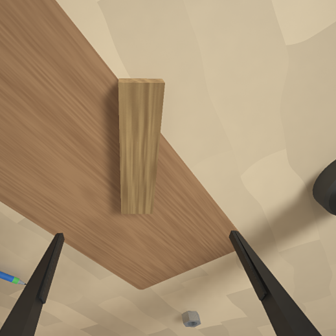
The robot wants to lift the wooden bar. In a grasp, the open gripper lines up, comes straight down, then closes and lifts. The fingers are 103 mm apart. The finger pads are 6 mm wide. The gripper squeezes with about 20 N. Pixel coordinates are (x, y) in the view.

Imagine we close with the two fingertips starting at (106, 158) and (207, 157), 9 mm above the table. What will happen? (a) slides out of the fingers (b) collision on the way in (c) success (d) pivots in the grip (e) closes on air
c
